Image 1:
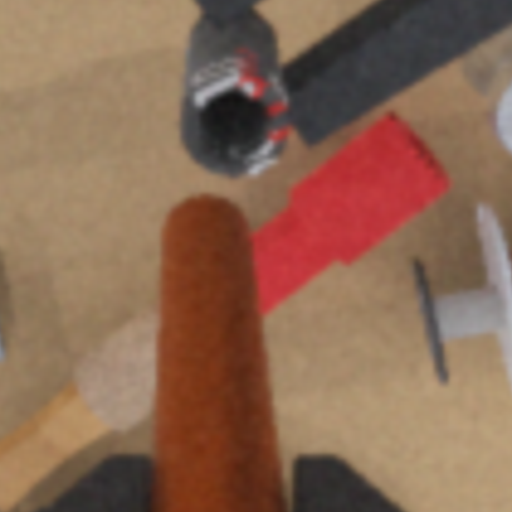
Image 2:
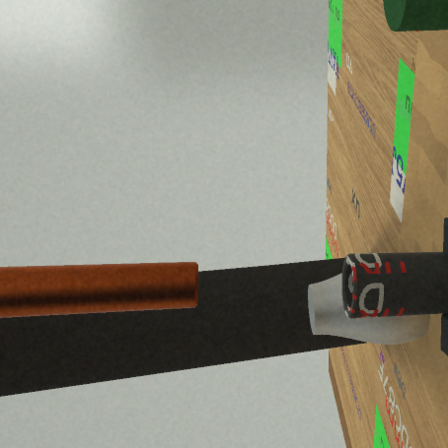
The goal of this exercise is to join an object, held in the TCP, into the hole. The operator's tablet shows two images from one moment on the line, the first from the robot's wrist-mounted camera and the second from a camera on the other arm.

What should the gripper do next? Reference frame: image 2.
Swing the object's tail end 2 degrees farther from the camera, pivoting on its tip. Shift the object 1.3 mm down in the image and 3.0 mm closer to the camera. Then slide it straight in.
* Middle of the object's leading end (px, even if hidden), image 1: [205, 233]
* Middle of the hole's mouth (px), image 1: [234, 127]
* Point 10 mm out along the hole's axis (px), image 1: [235, 156]
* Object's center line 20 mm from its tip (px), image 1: [210, 323]
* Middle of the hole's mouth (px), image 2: [347, 285]
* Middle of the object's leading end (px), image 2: [197, 284]
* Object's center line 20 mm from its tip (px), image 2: [80, 289]
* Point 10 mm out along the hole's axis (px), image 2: [298, 287]
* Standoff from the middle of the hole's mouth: 28.9 mm
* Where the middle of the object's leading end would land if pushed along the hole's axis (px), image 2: [344, 279]
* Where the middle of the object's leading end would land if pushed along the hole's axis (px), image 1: [208, 137]

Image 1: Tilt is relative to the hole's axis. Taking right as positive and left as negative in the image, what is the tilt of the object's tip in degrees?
-2°
